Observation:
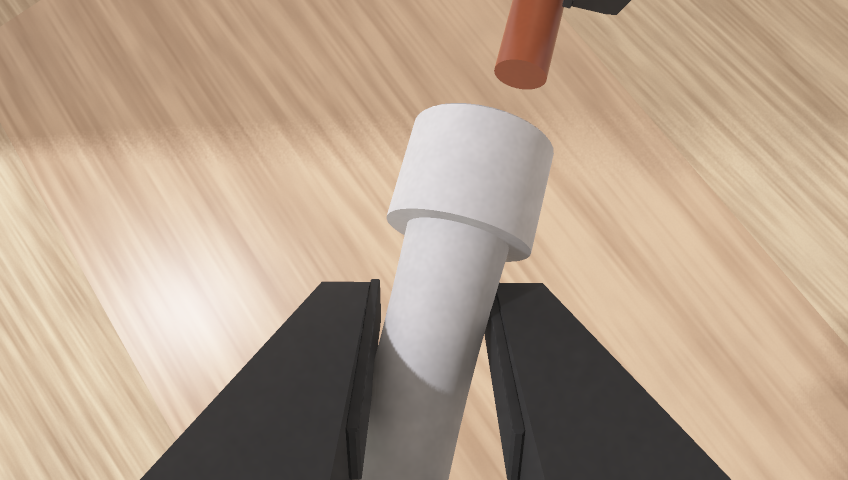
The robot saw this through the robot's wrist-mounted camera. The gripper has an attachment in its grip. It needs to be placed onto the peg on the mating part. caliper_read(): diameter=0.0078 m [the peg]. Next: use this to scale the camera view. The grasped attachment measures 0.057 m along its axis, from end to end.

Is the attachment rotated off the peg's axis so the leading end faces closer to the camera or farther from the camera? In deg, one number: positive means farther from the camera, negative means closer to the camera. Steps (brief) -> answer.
If it were straight, the attachment would be seen about 66° from end-on
It's seen about 65° from end-on
Its tail end leans 66 - 65 = 1° closer to the camera, so its leading end points farther from the camera
So: 1

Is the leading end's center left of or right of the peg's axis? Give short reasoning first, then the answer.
Leading end at (483, 139), peg at (520, 75)
Gap along the axis ≈ 12.5 mm
Pushed straight on, it lands at (504, 59)
Its miss has a component of 19.5 px left
Scale that way ≈ 6.97 px/mm
Offset = 19.5 / 6.97 = 2.8 mm
So: left

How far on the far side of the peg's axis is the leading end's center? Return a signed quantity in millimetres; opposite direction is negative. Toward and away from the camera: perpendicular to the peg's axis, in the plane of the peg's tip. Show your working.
Leading end at (483, 139), peg at (520, 75)
Gap along the axis ≈ 12.5 mm
Pushed straight on, it lands at (504, 59)
Its miss has a component of 11.2 px closer to the camera
Scale that way ≈ 3.8 px/mm
Offset = 11.2 / 3.8 = 2.9 mm
So: -2.9
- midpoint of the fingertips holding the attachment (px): (431, 299)
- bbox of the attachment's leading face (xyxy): [415, 101, 553, 170]
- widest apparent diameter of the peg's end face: 53 px
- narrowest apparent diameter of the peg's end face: 28 px
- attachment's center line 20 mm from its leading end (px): (446, 278)
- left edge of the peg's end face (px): (494, 69)
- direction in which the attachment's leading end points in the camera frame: [0.26, -0.94, 0.24]
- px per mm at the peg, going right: 6.9
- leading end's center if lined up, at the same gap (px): (500, 152)
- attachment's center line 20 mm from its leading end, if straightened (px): (446, 279)
